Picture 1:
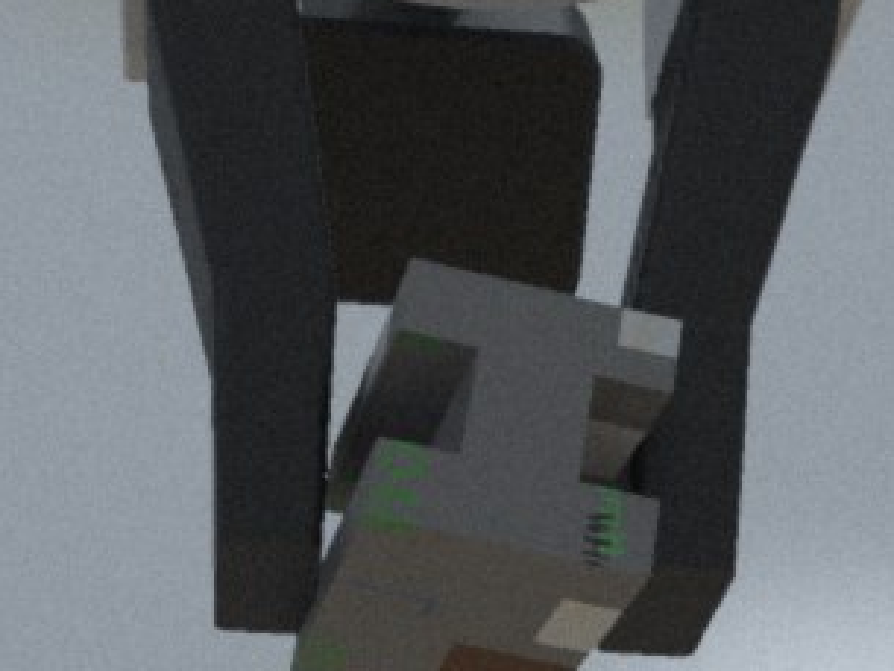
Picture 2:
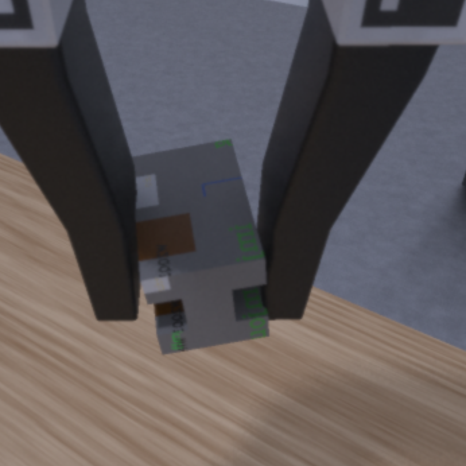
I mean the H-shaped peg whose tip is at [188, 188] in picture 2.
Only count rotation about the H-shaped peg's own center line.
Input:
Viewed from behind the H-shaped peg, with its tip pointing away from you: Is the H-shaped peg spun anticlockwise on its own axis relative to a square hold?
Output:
yes
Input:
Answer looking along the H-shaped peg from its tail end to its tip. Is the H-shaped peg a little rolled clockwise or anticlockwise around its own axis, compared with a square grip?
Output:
anticlockwise
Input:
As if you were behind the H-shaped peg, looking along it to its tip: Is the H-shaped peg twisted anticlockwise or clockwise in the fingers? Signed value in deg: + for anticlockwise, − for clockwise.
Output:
7
